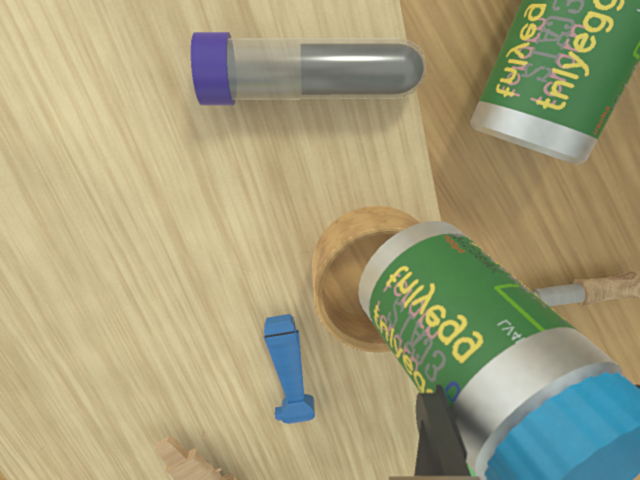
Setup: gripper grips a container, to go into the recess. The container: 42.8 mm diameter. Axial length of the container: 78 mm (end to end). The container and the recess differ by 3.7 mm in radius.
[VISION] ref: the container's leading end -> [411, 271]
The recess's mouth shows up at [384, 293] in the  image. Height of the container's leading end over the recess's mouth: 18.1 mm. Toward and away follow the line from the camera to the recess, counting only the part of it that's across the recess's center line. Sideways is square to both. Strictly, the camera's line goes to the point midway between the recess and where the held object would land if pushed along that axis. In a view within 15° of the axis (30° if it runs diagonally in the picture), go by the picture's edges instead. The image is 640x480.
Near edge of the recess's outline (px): [359, 242]
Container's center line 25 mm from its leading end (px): [453, 318]
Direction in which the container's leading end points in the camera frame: [-0.37, -0.53, 0.76]
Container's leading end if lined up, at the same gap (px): [393, 317]
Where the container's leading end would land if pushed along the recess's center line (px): [400, 250]
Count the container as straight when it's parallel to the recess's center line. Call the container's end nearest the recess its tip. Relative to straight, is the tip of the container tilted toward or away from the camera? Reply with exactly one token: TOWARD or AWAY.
TOWARD
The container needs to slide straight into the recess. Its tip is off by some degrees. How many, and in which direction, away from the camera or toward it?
20 degrees, toward the camera.
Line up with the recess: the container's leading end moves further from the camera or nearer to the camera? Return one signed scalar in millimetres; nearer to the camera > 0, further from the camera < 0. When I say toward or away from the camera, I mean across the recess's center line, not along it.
-14.6
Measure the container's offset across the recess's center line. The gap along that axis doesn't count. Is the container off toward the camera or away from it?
toward
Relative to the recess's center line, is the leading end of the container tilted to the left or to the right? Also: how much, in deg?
11° left
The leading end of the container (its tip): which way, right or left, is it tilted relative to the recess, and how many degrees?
Left, 11°
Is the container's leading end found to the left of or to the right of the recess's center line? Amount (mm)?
12.6 mm right
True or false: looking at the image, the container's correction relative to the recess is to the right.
False
